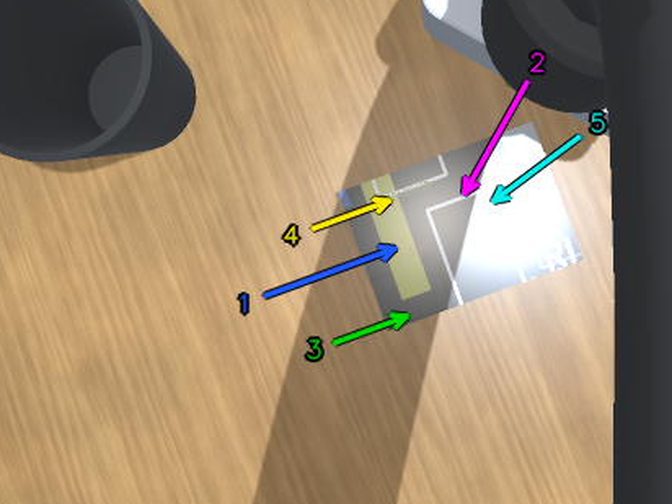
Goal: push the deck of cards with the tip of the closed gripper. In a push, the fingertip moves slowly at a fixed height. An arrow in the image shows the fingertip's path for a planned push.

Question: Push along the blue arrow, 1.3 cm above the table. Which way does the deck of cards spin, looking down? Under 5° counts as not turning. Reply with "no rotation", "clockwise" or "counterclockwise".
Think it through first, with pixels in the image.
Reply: The push goes from (265, 295) to (394, 248).
In the image, it goes mostly right.
The center of mass is at (459, 225).
The push's line passes through the center of mass.
Pushing right, through the center of mass, slides it with almost no turn.
Answer: no rotation
